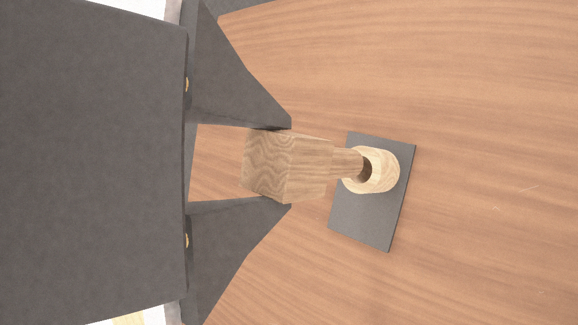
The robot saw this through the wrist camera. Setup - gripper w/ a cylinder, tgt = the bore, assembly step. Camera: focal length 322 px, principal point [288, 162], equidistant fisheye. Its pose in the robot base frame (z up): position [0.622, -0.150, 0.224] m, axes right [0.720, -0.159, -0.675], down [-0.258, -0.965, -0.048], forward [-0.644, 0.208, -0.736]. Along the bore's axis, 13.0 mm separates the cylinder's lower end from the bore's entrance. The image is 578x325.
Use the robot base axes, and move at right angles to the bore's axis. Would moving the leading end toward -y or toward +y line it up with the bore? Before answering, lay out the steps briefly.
Move toward the bottom of the picture ≈ 3.1 mm, along [-0.31, -0.95, 0.00]
Move away from the viewer ≈ 1.6 mm, along [-0.95, 0.31, 0.00]
y: 3.1 × -0.95 + 1.6 × 0.31 = -2.4 mm
Answer: -y
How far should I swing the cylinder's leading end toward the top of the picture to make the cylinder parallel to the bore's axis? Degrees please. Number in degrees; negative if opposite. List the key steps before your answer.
Leading end at [350, 163]
50 mm back along its center line: [291, 163]
If it were straight, that would be at [283, 157]
The difference has a component of 5.5 px toward the bottom of the picture
At about 2.56 px/mm, that's 5.5 / 2.56 = 2.1 mm
Its tail end leans asin(2.1 / 50) = 2° that way, so its leading end points toward the top of the picture
Answer: -2
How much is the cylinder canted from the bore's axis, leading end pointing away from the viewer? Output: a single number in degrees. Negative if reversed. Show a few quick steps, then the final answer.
If it were straight, the cylinder would be seen about 32° from end-on
It's seen about 27° from end-on
Its tail end leans 32 - 27 = 5° toward the viewer, so its leading end points away from the viewer
Answer: 5
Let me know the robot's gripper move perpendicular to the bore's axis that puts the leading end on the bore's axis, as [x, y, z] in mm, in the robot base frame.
[-2.5, -2.5, 0.0]
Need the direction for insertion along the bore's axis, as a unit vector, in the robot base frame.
[0.00, 0.00, -1.00]
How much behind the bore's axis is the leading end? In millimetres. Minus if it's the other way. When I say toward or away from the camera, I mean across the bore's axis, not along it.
-1.6
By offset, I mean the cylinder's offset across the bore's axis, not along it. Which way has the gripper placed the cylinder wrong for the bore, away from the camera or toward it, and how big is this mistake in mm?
Toward the camera, 1.6 mm.
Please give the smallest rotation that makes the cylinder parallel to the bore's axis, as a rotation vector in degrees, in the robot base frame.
[-4, -4, 0]
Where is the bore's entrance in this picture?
[359, 169]
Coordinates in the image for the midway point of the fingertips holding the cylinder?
[284, 162]
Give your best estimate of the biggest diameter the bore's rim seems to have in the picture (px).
28 px
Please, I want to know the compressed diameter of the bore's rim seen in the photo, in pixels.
24 px
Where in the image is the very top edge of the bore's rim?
[360, 155]
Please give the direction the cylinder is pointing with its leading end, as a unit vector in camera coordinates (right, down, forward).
[0.62, 0.00, 0.79]
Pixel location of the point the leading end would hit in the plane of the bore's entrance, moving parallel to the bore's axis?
[362, 164]
